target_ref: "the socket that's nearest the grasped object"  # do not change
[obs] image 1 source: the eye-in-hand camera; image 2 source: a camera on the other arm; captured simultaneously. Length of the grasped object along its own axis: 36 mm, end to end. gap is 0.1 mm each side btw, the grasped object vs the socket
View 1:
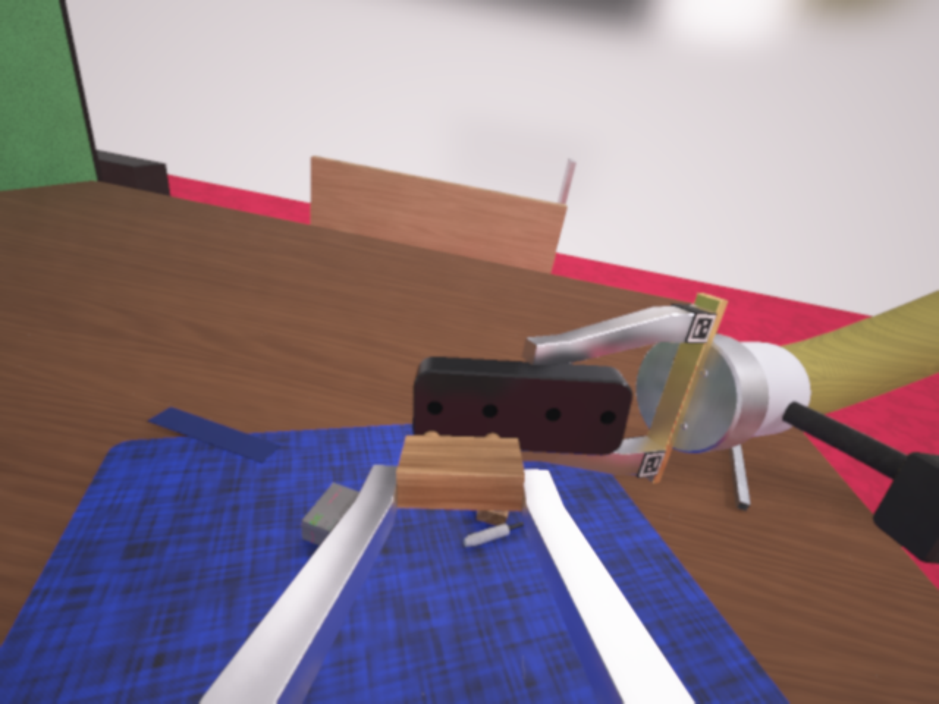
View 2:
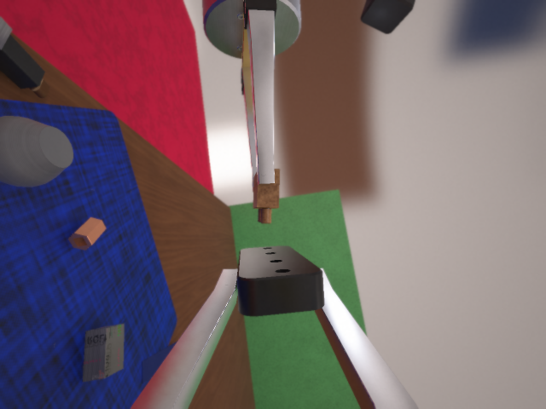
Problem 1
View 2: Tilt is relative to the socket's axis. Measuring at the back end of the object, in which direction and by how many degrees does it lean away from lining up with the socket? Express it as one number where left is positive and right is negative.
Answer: -5°

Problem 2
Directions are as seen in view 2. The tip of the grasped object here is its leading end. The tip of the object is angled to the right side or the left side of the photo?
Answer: It is angled to the left side.

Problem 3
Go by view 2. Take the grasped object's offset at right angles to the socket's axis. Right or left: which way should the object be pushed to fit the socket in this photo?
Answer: It should be pushed to the right.

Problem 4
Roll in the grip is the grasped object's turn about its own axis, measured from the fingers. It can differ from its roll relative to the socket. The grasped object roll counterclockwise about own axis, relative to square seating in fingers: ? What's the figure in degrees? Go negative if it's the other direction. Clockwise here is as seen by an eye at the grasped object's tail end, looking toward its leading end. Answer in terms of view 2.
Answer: 0

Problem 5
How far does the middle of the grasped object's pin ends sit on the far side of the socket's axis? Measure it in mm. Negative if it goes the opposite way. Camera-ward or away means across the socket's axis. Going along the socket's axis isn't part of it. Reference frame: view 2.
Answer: -0.5

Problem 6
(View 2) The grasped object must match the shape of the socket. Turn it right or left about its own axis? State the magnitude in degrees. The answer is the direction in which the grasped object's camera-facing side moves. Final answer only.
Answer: Left, 1 degree
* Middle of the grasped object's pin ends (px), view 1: [461, 439]
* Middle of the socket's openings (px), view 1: [462, 409]
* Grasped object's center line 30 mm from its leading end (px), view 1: [460, 482]
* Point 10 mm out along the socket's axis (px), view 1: [462, 421]
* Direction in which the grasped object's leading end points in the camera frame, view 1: [0.00, -0.30, 0.95]
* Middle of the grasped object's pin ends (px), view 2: [264, 222]
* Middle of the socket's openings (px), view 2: [269, 250]
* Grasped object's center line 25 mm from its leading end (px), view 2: [265, 188]
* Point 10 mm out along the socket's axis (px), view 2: [268, 236]
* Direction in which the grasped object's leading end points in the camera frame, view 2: [-0.03, 1.00, -0.04]
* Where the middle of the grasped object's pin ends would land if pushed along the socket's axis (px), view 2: [265, 250]
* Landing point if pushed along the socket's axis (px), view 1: [462, 414]

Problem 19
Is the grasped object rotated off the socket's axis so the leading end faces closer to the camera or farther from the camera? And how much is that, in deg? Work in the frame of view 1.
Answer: Farther, 5 degrees

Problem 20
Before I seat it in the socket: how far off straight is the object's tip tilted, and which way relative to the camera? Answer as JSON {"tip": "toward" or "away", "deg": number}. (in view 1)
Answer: {"tip": "away", "deg": 5}

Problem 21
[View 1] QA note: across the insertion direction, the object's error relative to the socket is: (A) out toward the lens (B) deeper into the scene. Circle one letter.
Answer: B
